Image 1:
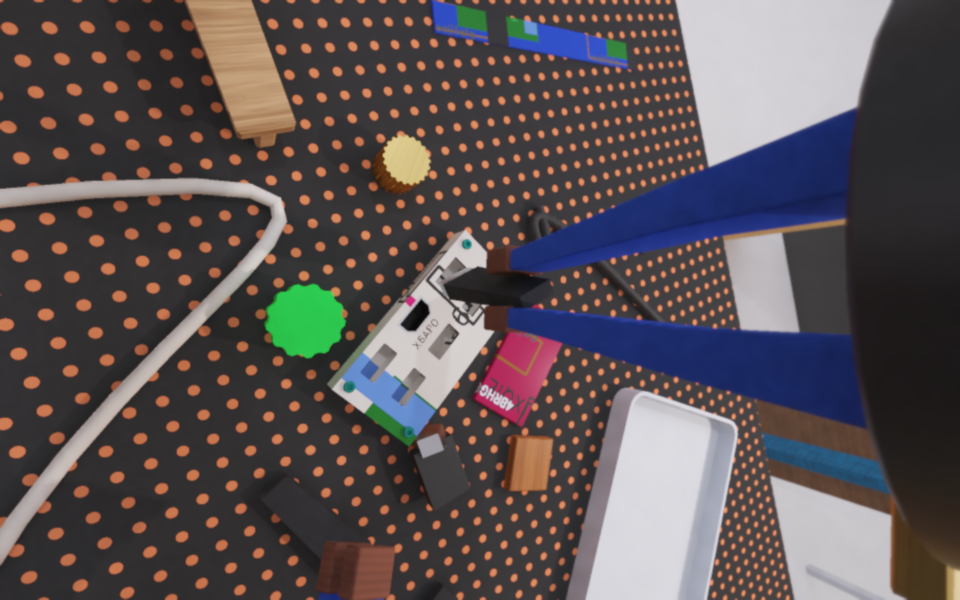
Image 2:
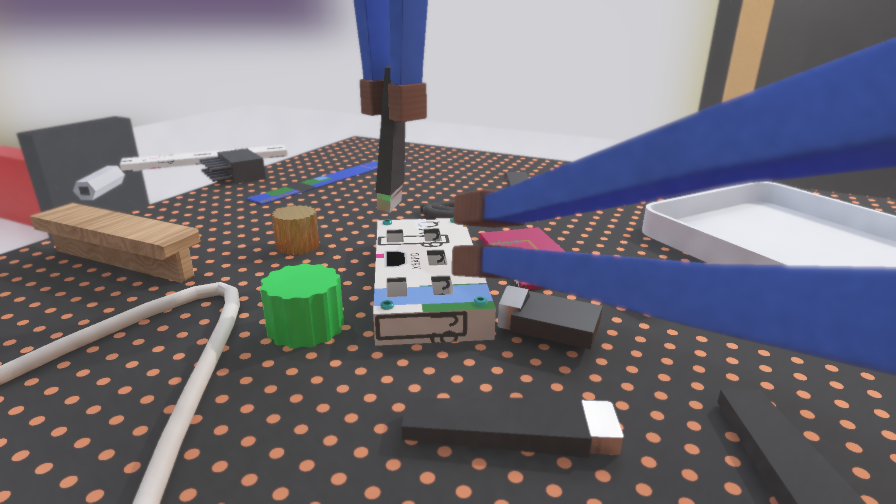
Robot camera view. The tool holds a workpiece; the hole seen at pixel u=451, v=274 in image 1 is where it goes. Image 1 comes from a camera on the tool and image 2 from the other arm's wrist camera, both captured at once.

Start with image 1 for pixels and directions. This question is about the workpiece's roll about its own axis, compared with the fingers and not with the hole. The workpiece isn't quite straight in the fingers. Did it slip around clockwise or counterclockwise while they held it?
It slipped around counterclockwise, 31 degrees.
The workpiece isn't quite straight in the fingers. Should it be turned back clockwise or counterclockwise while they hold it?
It should be turned back clockwise, 31 degrees.
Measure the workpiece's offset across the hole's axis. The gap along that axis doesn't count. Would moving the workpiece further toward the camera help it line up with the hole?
No
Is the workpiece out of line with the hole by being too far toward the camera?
Yes
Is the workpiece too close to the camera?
Yes.
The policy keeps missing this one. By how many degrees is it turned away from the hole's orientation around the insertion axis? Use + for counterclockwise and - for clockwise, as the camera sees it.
-21°
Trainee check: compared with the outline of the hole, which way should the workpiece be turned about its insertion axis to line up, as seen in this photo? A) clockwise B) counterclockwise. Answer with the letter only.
B
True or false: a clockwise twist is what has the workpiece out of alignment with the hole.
True
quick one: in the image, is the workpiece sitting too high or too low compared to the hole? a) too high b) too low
b
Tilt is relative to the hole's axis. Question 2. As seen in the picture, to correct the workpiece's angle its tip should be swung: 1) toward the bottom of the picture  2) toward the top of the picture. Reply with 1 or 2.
1
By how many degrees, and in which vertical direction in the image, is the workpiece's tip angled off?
7° up
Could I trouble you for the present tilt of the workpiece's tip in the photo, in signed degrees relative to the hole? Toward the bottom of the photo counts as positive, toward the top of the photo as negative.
-7°
